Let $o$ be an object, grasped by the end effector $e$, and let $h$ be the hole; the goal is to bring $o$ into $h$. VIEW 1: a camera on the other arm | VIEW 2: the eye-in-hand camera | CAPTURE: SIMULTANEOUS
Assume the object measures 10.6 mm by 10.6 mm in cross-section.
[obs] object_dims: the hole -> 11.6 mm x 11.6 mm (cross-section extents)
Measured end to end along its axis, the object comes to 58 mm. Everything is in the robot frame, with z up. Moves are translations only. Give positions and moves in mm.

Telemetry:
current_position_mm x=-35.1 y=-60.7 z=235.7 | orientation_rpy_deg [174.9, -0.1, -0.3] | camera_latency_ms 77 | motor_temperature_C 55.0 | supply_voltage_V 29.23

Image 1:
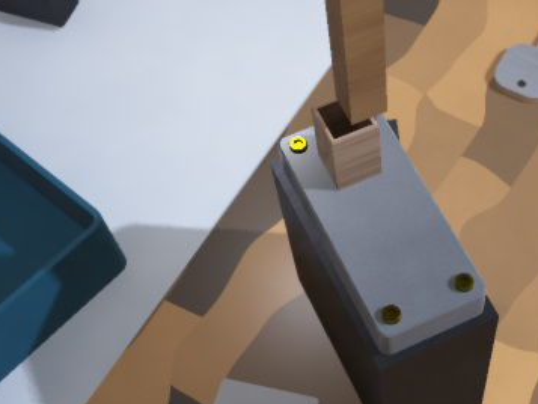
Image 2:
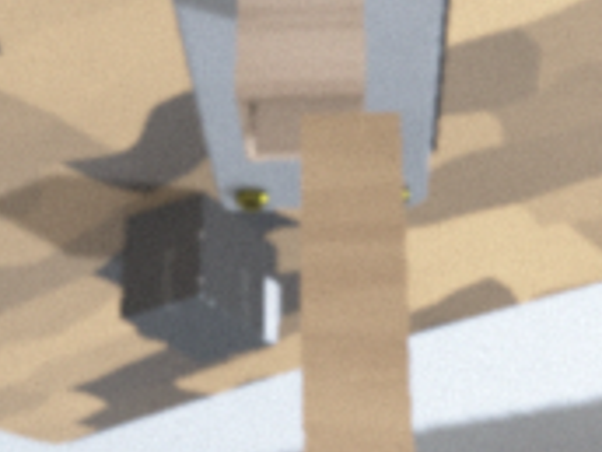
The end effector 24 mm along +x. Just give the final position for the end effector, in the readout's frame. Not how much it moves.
x=-11.1 y=-60.7 z=235.7
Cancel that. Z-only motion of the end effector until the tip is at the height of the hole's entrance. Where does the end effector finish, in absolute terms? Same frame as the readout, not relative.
x=-35.1 y=-60.7 z=233.8
